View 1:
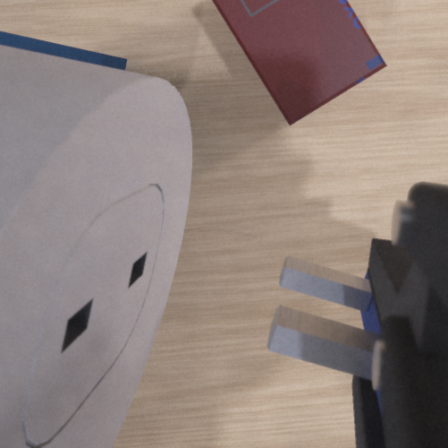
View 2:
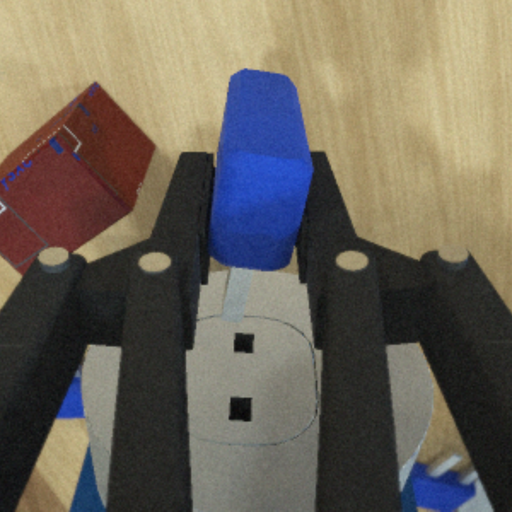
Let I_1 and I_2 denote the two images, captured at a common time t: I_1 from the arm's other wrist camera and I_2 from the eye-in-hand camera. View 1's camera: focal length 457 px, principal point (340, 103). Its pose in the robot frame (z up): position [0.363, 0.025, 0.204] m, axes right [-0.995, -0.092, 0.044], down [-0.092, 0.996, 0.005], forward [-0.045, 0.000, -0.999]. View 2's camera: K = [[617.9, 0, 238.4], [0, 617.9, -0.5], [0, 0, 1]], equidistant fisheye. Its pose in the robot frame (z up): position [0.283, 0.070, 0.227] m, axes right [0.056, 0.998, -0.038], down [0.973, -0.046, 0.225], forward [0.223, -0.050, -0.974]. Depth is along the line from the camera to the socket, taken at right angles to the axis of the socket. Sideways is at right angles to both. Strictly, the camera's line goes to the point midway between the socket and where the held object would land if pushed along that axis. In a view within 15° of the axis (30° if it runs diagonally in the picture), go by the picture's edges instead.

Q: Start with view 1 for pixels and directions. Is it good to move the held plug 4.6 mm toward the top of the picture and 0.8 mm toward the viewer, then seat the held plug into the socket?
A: Not yet. That move goes the wrong way. Tilt the held plug's back end 5.1° toward the top of the picture and 3.5° toward the viewer, pivoting on its leading end. Move the held plug 4.6 mm toward the bottom of the picture and 0.8 mm toward the viewer. Then guide it straight in.
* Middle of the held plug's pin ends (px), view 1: (277, 294)
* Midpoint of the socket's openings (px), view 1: (112, 293)
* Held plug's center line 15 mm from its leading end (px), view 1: (357, 317)
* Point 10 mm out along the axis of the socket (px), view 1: (170, 303)
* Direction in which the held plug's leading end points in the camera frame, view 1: [-0.95, -0.31, -0.06]
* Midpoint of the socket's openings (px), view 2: (242, 374)
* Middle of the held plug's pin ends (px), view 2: (232, 279)
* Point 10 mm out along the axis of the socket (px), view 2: (245, 345)
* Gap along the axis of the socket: 27.5 mm
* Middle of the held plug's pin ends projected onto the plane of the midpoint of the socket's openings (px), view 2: (226, 365)
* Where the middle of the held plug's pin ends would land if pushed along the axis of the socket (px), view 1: (123, 265)
